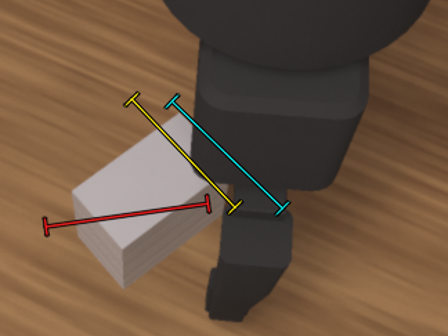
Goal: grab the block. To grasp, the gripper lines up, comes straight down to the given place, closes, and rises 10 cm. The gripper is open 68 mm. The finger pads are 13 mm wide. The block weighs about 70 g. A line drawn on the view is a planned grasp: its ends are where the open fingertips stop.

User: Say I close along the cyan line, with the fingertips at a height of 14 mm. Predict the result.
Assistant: The fingers miss it, and close on air.
